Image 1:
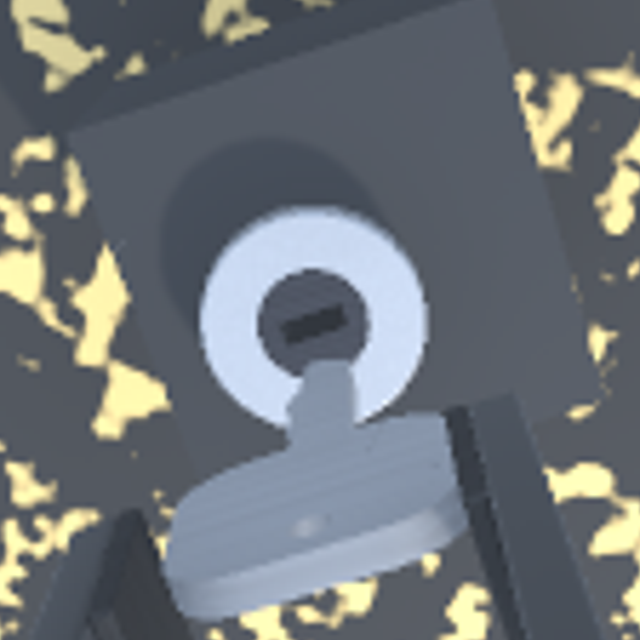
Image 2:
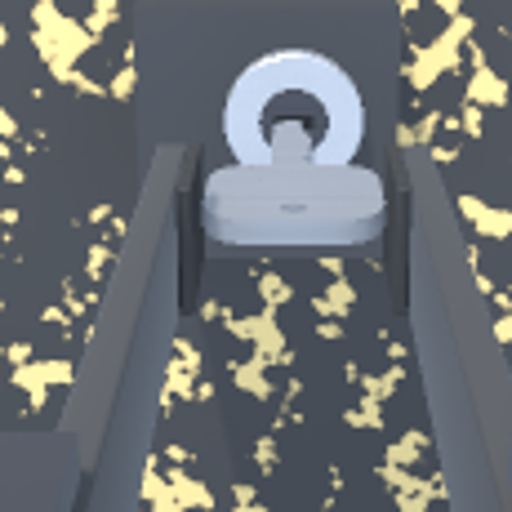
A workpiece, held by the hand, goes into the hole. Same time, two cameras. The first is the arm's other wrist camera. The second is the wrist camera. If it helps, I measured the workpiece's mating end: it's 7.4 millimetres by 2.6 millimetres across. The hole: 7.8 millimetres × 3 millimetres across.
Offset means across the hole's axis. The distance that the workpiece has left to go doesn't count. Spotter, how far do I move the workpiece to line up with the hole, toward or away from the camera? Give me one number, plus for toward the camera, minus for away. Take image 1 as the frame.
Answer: +2.3 mm
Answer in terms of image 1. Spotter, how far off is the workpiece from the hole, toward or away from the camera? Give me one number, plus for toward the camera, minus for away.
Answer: -2.3 mm
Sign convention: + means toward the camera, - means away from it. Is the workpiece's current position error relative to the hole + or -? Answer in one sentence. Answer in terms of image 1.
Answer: The error is -.
